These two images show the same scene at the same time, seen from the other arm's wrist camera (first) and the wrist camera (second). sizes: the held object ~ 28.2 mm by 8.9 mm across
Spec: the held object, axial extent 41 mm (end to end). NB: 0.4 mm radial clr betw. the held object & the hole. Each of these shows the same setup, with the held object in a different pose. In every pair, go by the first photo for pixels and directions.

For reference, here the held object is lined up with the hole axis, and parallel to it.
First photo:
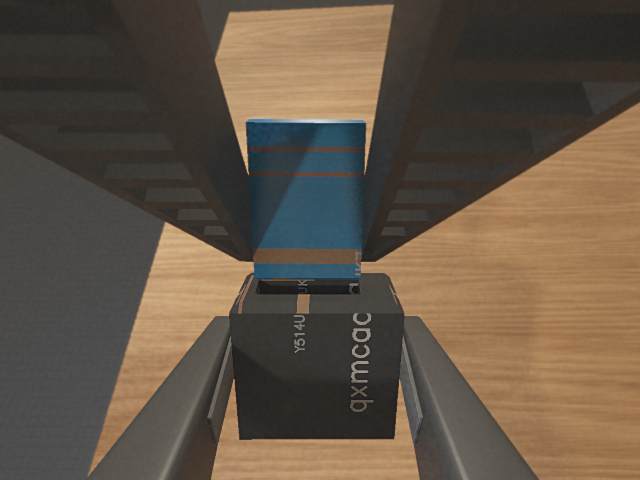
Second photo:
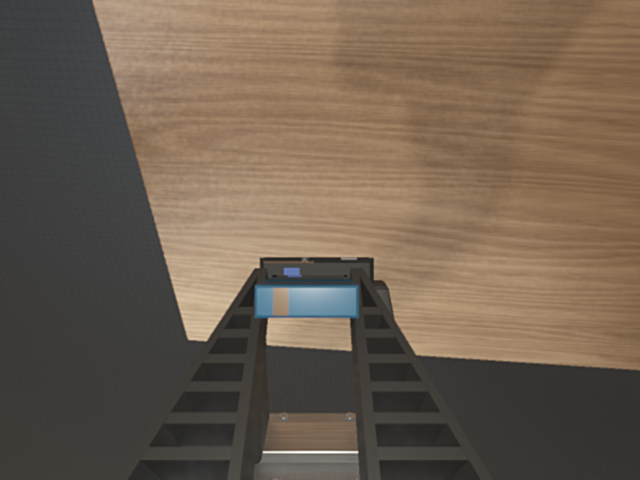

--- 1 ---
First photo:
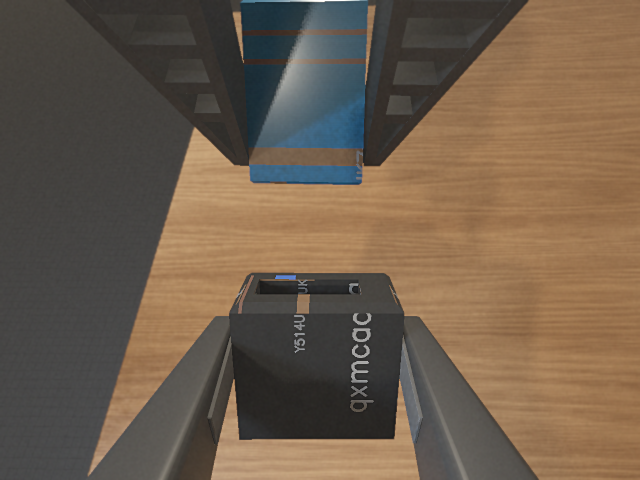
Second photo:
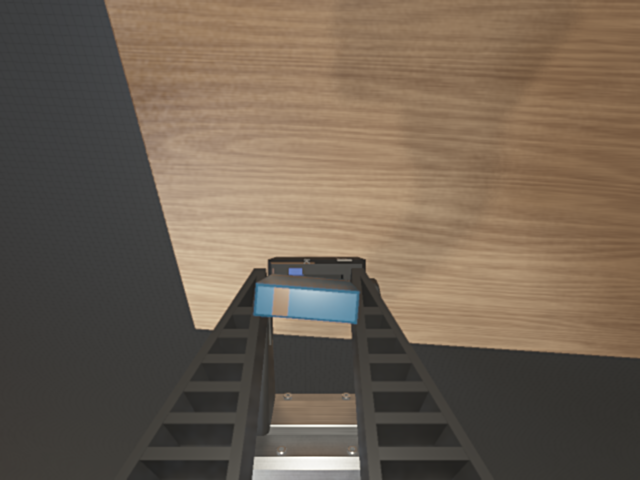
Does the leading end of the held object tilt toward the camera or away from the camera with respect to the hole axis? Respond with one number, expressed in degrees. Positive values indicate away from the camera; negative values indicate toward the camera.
-0.6
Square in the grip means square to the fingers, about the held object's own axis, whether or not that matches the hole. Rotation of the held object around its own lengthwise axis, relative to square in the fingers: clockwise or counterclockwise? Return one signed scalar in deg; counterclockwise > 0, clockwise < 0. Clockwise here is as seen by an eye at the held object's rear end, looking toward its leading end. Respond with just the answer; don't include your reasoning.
-4.6
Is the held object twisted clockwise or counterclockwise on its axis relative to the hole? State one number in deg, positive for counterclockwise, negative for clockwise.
-4.6
